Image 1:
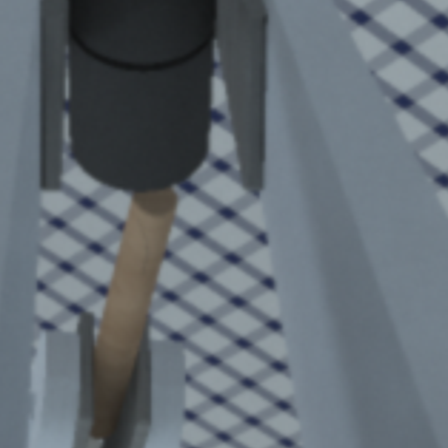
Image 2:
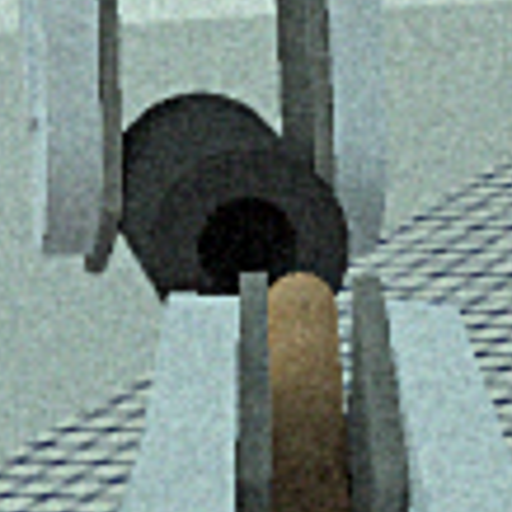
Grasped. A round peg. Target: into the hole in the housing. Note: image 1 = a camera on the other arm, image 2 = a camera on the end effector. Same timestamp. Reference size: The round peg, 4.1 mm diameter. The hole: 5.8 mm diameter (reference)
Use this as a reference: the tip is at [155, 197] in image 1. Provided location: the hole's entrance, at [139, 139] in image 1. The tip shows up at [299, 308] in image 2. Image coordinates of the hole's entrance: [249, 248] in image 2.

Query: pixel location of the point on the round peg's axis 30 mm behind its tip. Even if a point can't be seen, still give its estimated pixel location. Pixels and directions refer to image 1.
[106, 386]
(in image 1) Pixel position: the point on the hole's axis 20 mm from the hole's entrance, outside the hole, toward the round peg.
[136, 289]
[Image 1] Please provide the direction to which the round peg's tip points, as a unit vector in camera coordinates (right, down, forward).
[0.14, -0.71, -0.69]
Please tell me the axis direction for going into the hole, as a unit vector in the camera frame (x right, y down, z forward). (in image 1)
[0.00, -0.75, -0.66]
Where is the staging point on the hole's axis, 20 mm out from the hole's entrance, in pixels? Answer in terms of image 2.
[303, 318]
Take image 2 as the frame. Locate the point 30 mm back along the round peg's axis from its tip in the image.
[306, 465]
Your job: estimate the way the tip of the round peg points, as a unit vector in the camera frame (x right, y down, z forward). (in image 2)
[0.00, -0.25, 0.97]
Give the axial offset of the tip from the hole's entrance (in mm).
9.2 mm
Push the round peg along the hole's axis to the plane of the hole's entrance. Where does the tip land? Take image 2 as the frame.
[275, 276]
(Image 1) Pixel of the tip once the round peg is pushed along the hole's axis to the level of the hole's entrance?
[157, 125]
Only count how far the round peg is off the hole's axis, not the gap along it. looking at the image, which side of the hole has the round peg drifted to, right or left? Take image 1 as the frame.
right
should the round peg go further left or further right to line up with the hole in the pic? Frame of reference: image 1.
further left
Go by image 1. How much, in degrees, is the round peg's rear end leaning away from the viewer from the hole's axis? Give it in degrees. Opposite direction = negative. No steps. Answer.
3
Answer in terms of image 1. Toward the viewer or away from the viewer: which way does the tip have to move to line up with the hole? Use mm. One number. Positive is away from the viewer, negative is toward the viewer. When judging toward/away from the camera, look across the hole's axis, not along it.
-1.7
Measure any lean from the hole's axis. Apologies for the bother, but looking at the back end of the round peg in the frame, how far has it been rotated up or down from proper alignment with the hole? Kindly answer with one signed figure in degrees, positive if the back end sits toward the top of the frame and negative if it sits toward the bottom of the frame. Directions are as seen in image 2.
-3°
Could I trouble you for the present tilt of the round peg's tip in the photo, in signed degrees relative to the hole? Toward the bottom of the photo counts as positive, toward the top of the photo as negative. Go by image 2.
-3°
